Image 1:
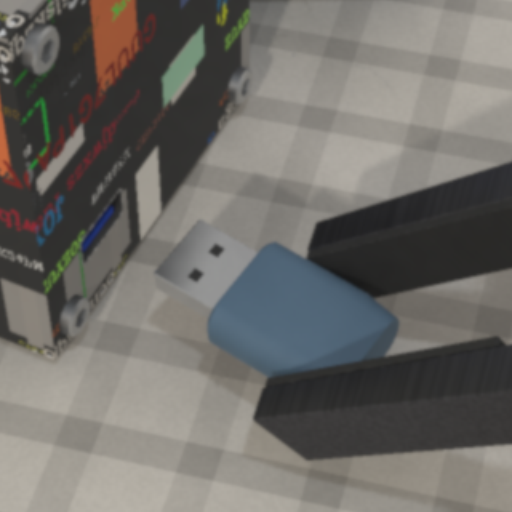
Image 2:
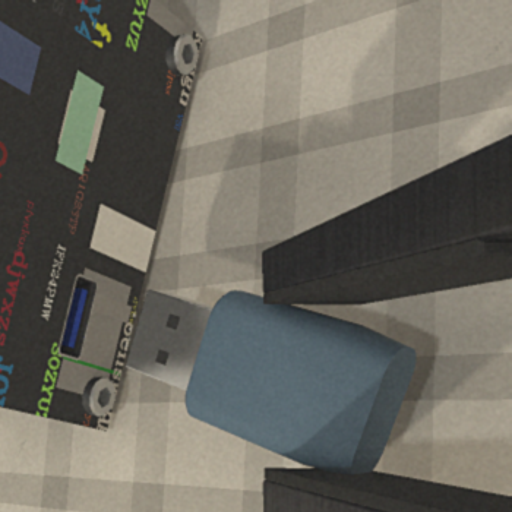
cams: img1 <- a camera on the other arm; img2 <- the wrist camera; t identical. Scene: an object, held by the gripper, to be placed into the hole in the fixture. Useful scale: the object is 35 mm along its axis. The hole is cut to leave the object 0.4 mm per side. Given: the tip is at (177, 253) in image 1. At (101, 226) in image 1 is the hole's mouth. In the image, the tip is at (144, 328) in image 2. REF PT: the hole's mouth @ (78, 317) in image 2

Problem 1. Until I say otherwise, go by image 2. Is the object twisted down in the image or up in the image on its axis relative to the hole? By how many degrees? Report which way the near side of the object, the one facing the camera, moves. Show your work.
Across its tip, its midline runs from (133, 366) to (156, 289)
Matched to the hole, that would run from (129, 366) to (160, 290)
So it's rolled about 10° down in the image
So: Down, 10°
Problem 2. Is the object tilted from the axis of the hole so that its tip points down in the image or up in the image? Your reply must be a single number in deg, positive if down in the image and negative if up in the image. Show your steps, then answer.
Tip at (144, 328)
30 mm back along its center line: (342, 399)
If it were straight, that would be at (351, 356)
The difference has a component of 43.5 px down in the image
At about 8.22 px/mm, that's 43.5 / 8.22 = 5.3 mm
Its back end leans asin(5.3 / 30) = 10° that way, so its tip points up in the image
So: -10
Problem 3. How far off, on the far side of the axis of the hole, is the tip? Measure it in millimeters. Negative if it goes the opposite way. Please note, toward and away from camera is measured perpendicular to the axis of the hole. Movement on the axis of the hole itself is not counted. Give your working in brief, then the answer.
Image 2: tip at (144, 328), hole at (78, 317)
Image 1: tip at (177, 253), hole at (101, 226)
Let g be the gap along the axis, d the offset away from image 2's camera, and s the offset downward in image 2
s ≈ 0.3 mm
In image 2 it looks 9.8 mm out along the axis: 0.77 g + 0.64 d = 9.8
In image 1 it looks -0.2 mm across the axis (down is positive): 0.5 d + 0.87 s = -0.2
Solving: g = 13.5 mm, d = -0.9 mm
So: -0.9
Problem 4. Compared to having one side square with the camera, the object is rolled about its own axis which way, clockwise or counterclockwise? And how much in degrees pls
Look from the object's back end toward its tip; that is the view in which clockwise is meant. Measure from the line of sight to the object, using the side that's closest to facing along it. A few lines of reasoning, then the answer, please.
Across its tip, its midline runs from (133, 366) to (156, 289)
Square to the camera, that would run from (129, 366) to (159, 290)
So it's rolled about 9° counterclockwise
So: Counterclockwise, 9°
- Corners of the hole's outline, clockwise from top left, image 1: (120, 188), (122, 211), (83, 265), (80, 242)
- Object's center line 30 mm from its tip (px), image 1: (339, 348)
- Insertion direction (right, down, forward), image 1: [-0.90, -0.35, 0.26]
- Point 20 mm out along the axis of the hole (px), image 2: (186, 332)
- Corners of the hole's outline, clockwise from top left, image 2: (77, 275), (97, 283), (79, 358), (58, 352)
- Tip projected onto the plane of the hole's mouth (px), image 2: (73, 319)
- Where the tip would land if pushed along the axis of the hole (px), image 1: (100, 224)
